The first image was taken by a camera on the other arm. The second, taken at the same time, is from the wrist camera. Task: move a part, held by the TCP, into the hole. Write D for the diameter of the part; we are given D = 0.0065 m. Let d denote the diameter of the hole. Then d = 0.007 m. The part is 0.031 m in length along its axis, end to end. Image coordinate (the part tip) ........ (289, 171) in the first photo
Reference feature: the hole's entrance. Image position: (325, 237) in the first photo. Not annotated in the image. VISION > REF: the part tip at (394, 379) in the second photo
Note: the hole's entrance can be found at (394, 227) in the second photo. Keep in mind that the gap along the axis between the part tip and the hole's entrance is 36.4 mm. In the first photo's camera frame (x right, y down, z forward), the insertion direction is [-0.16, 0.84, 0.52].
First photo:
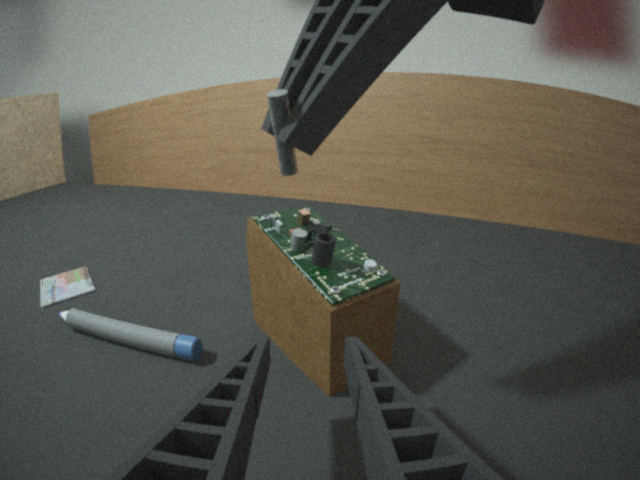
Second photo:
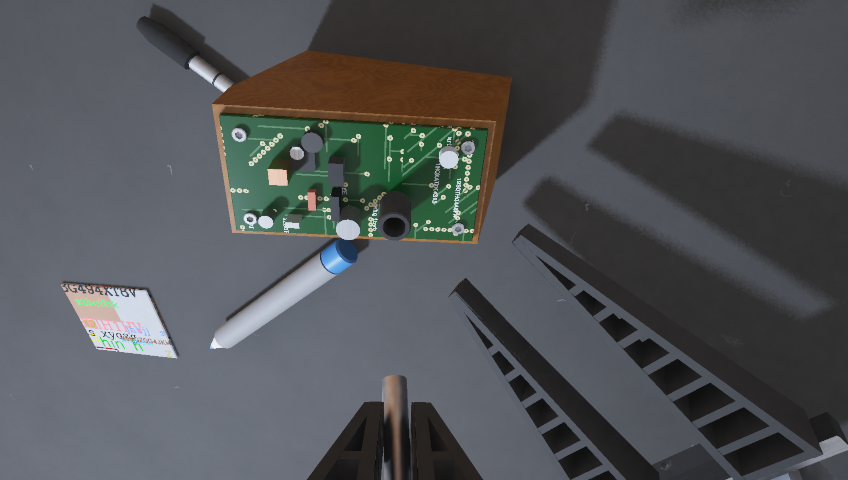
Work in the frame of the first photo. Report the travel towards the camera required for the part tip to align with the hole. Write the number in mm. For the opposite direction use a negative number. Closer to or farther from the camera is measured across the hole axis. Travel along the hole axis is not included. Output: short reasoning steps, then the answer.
The first photo: tip at (289, 171), hole at (325, 237)
The second photo: tip at (394, 379), hole at (394, 227)
Let g be the gap along the axis, d the offset away from the first photo's camera, and s the offset to the right in the first photo
s ≈ -19.2 mm
In the first photo it looks 21.5 mm out along the axis: 0.85 g + 0.52 d + 0.04 s = 21.5
In the second photo it looks 40.8 mm out along the axis: 0.52 g - 0.51 d - 0.68 s = 40.8
Solving: g = 36.6 mm, d = -17.1 mm
Answer: -17.1

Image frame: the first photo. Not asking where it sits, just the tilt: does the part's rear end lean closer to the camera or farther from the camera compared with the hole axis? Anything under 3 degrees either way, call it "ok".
Closer

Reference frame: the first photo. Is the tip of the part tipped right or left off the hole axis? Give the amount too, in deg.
Right, 12 degrees
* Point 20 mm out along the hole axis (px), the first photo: (333, 199)
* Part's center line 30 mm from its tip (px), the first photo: (277, 95)
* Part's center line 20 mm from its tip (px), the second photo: (397, 458)
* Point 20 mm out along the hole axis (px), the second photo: (392, 266)
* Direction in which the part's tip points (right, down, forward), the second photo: [-0.07, -0.78, 0.62]
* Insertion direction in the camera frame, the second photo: [-0.02, -0.54, 0.84]
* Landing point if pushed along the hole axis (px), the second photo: (397, 294)
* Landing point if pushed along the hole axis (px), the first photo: (280, 251)
